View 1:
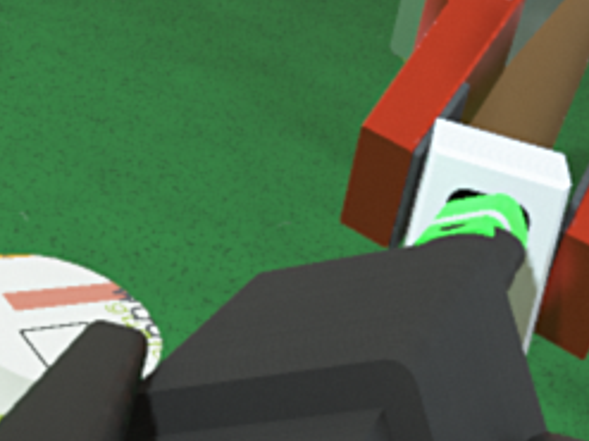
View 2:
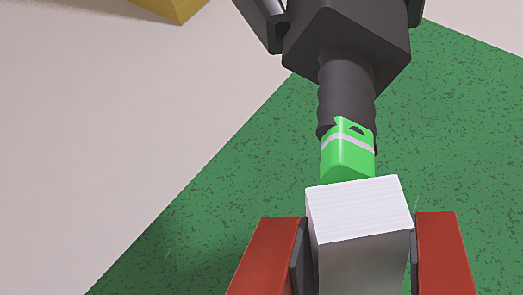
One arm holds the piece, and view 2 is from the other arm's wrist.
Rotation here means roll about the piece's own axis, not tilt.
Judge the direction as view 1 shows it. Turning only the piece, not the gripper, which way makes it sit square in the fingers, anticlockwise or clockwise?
Clockwise
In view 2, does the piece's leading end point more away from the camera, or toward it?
Toward
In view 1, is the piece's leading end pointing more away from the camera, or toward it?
Away
